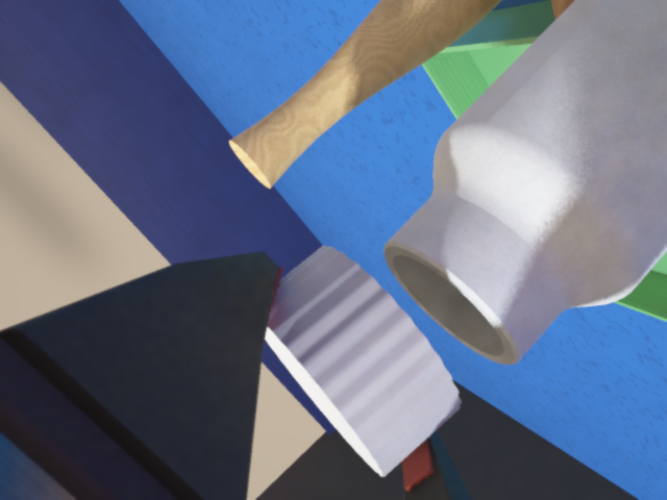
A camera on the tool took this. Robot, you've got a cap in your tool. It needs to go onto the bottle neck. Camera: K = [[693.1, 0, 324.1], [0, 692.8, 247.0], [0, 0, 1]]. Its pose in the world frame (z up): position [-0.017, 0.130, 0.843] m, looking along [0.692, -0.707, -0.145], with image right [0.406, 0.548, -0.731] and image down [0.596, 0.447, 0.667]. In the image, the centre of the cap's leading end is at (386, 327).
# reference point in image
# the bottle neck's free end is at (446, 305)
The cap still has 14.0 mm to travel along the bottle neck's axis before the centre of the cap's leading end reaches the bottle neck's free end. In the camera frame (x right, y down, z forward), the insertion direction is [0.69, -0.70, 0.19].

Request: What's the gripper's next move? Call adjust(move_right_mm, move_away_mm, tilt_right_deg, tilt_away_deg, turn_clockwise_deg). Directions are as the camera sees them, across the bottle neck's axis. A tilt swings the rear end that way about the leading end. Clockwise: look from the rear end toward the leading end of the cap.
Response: adjust(6.6, 2.6, 6, 2, 0)

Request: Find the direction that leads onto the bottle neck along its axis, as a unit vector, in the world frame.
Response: [0.00, -0.07, -1.00]

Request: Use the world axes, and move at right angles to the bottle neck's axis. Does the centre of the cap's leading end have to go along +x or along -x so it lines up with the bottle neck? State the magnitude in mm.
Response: 5.9 mm +x

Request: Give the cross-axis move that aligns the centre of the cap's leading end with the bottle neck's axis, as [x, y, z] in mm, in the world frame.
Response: [5.9, 3.9, -0.3]
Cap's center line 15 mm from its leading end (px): (337, 369)
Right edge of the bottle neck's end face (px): (510, 364)
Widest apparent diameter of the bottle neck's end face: 170 px
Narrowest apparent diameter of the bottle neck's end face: 42 px
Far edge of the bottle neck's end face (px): (432, 318)
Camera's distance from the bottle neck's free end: 16.7 cm
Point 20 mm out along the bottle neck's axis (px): (389, 367)
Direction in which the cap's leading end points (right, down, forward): [0.77, -0.61, 0.20]
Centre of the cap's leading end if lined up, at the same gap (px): (406, 348)
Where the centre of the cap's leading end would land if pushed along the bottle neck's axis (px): (427, 284)
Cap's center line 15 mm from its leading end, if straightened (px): (342, 375)
